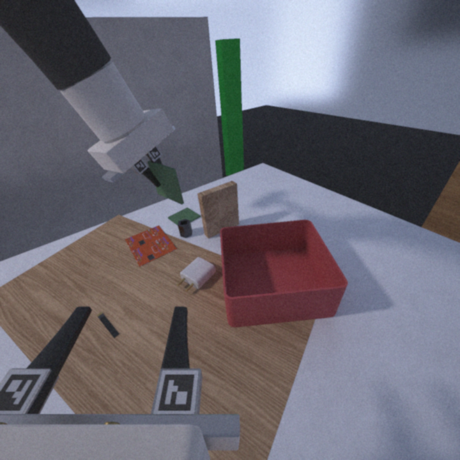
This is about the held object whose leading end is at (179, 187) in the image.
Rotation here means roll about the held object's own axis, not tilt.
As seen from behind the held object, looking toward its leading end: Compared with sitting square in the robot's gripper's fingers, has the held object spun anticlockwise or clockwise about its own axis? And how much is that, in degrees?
15° anticlockwise
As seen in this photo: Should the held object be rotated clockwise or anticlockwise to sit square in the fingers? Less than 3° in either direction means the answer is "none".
anticlockwise
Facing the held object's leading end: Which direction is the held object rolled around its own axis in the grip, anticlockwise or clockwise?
clockwise
